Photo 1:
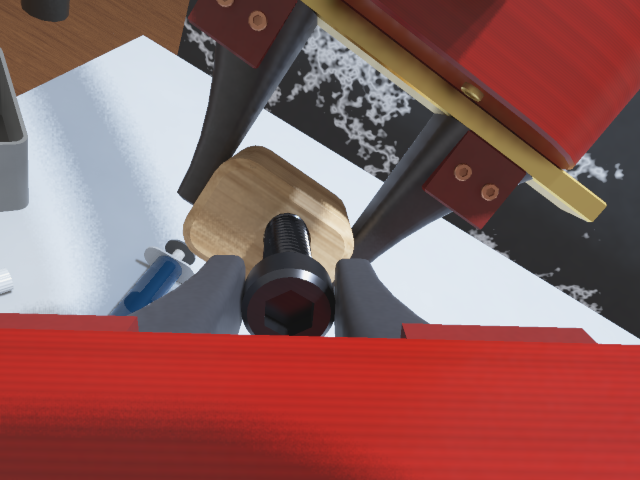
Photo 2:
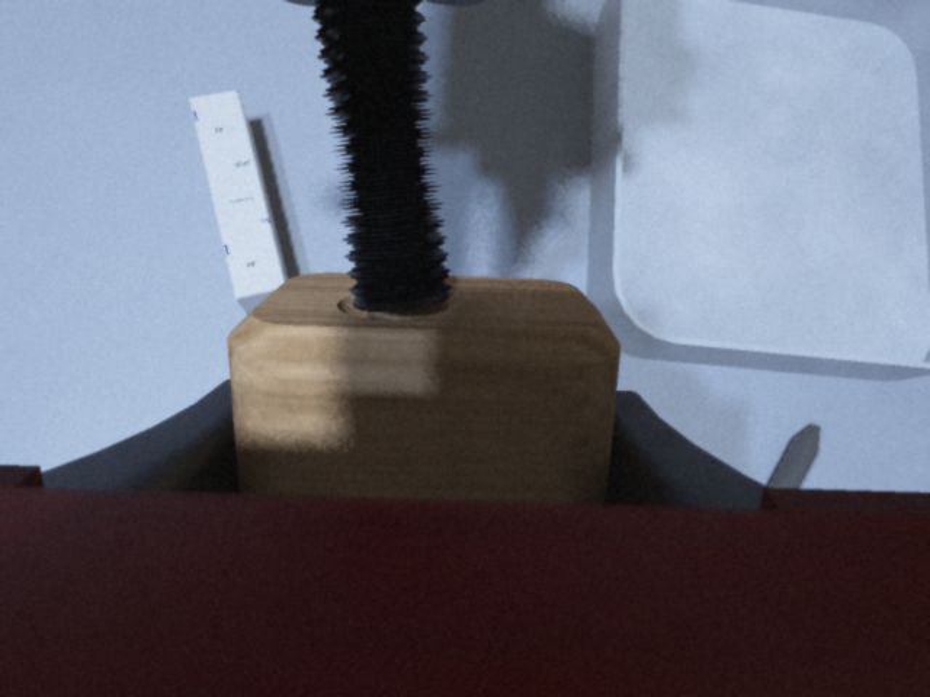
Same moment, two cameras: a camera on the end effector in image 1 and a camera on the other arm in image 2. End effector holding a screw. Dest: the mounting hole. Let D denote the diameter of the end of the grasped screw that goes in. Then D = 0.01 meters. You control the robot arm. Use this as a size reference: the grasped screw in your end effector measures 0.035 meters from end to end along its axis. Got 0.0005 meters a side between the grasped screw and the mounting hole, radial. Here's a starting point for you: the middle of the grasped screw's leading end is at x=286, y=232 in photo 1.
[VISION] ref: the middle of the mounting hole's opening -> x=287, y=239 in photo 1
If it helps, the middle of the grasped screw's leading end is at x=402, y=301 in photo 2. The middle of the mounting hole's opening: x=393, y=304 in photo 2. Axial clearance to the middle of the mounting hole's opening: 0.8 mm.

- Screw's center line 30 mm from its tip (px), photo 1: x=288, y=298
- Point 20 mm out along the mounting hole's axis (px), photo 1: x=280, y=269
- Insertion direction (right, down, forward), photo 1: [0.00, -0.28, 0.96]
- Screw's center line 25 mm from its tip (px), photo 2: x=369, y=21
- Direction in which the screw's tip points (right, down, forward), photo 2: [0.09, 0.96, 0.26]
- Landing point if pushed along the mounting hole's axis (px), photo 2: x=402, y=309
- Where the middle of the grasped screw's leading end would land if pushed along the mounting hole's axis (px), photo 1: x=286, y=231
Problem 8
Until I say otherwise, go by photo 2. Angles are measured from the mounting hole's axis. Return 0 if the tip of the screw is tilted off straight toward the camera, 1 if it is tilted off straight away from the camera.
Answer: 0
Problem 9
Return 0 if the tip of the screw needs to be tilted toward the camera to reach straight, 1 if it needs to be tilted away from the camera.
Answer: 1
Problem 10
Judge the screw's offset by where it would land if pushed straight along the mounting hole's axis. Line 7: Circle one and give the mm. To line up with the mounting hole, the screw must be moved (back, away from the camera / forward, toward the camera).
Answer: Back, away from the camera, 1.7 mm
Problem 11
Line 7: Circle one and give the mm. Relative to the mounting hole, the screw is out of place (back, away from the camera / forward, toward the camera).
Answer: Forward, toward the camera, 1.7 mm
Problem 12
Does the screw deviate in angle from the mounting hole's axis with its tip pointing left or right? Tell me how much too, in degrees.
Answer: Right, 7°
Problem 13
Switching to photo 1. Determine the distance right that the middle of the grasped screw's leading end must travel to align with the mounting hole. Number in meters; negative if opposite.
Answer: 0.0004
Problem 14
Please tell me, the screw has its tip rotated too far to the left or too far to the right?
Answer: Too far to the left.
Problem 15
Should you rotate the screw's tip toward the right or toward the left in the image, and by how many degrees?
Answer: Toward the right, 5°
